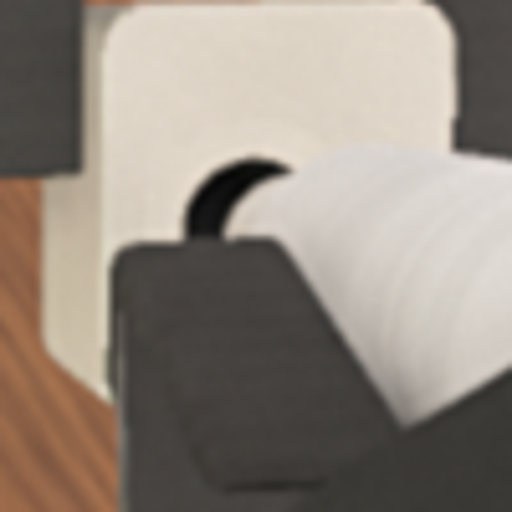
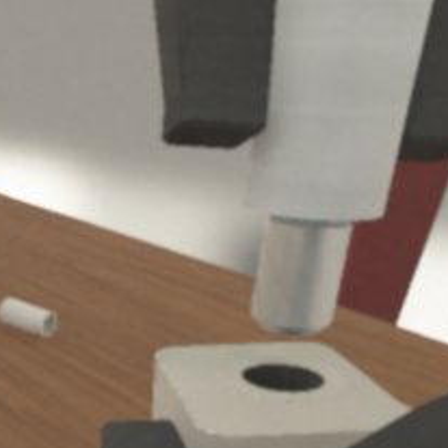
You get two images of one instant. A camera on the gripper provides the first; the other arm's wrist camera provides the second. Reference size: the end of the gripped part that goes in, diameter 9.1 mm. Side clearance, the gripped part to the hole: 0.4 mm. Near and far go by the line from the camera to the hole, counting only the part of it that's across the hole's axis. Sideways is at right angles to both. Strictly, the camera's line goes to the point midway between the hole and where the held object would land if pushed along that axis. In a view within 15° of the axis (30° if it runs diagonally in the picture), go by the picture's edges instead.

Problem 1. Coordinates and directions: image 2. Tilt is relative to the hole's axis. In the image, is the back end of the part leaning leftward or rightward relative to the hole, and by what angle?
Rightward, 3°

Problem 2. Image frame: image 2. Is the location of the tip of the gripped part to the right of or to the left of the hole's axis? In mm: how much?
left, 0.1 mm
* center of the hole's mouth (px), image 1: x=251, y=229
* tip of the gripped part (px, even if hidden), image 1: x=288, y=244
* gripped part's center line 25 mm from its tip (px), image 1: x=458, y=305
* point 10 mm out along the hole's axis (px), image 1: x=311, y=249
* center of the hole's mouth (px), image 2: x=282, y=377
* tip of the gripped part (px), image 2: x=288, y=327
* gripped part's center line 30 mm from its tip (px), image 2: x=341, y=49
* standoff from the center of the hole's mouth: 6.4 mm
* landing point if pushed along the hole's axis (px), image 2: x=281, y=377
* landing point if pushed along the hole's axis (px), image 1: x=251, y=232
